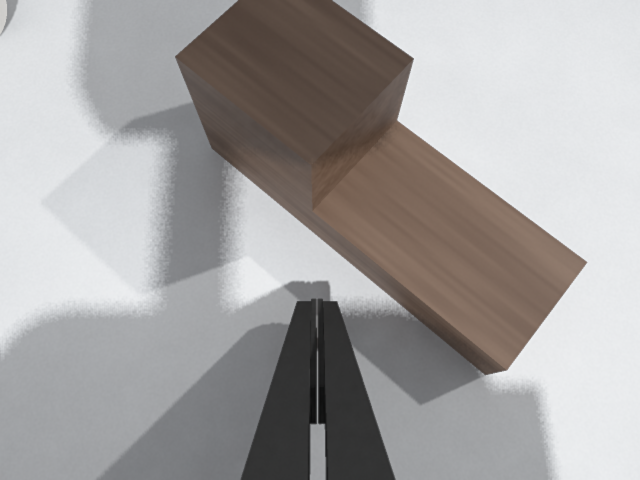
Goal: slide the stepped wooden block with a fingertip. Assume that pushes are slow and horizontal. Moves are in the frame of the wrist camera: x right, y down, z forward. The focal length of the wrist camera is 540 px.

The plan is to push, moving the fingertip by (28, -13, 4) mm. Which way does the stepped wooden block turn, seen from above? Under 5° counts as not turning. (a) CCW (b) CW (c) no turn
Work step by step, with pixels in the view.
The push goes from (317, 315) to (435, 258).
In the view, it goes mostly right.
The center of mass is at (351, 160). Projected to the push's height, it's at (349, 176).
The push's line passes below the center of mass.
Pushing right, below the center of mass, turns it counterclockwise.
Answer: a
